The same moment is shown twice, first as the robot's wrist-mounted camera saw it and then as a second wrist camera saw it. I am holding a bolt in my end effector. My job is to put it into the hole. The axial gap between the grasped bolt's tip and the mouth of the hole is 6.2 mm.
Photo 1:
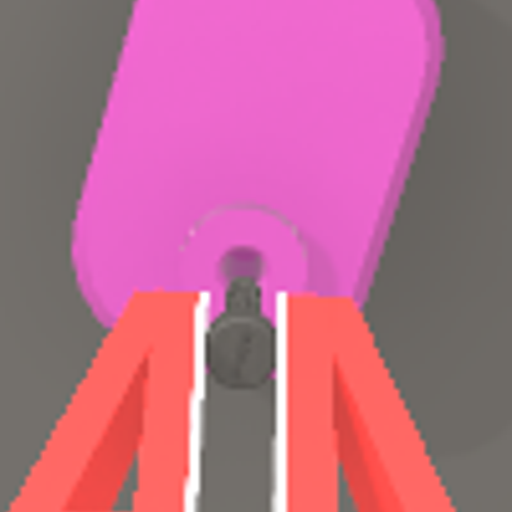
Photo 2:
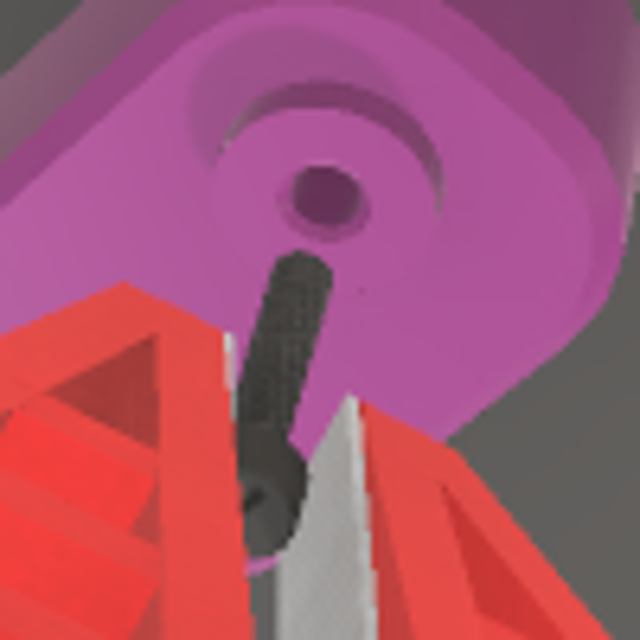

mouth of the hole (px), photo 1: (243,271)
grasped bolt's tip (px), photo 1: (243,292)
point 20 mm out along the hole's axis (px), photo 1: (241,336)
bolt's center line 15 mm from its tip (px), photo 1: (241,344)
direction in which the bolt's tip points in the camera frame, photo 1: [0.01, -0.34, 0.94]
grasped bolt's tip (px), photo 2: (303,275)
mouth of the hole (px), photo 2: (323,202)
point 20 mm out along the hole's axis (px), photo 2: (247,460)
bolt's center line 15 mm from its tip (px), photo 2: (244,474)
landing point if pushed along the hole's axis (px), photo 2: (325,199)
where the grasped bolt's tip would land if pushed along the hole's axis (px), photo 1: (243,273)
